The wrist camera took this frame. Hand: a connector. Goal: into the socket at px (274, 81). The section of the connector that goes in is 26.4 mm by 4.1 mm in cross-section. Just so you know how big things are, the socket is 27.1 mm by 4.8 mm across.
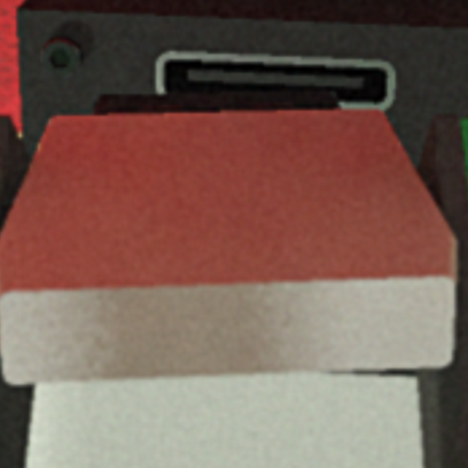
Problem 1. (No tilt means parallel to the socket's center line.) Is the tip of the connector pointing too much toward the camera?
No

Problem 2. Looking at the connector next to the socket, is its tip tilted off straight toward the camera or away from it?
Its tip is tilted off away from the camera.

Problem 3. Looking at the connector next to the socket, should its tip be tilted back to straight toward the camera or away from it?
Its tip should be tilted back toward the camera.

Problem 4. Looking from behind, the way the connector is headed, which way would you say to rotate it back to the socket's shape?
Clockwise.

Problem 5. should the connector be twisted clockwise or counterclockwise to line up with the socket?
clockwise

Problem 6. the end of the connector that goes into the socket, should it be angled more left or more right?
right

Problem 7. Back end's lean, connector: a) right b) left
a

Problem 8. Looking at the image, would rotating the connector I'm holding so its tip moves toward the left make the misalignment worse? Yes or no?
Yes

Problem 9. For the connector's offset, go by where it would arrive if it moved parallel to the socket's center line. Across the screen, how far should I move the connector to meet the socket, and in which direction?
6.1 mm to the right

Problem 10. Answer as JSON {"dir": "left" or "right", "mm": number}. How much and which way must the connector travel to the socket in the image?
{"dir": "right", "mm": 6.1}

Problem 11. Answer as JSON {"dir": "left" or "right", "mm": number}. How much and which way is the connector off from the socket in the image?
{"dir": "left", "mm": 6.1}
